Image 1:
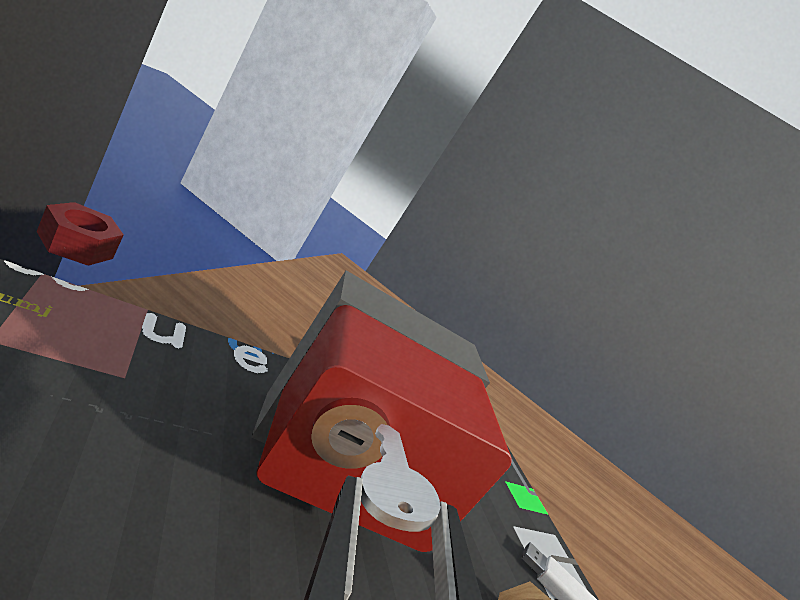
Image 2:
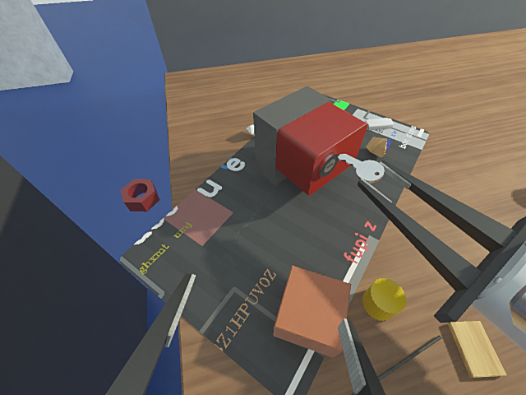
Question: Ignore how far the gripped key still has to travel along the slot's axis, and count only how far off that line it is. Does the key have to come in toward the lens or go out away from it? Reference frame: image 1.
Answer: out
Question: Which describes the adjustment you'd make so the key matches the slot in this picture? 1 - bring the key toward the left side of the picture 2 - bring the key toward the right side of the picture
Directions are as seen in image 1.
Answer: 1
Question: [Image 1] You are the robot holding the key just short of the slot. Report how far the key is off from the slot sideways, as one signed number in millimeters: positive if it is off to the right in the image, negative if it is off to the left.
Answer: +10.5 mm
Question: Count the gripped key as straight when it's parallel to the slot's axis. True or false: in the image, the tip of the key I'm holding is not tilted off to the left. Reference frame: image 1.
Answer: False
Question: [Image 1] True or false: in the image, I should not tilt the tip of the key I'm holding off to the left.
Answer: True
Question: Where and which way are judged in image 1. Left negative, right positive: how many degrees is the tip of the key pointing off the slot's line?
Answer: -6°
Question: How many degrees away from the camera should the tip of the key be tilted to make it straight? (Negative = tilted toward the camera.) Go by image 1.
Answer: -5°
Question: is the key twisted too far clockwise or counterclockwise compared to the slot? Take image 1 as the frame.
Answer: counterclockwise
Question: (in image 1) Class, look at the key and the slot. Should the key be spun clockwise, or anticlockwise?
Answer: clockwise
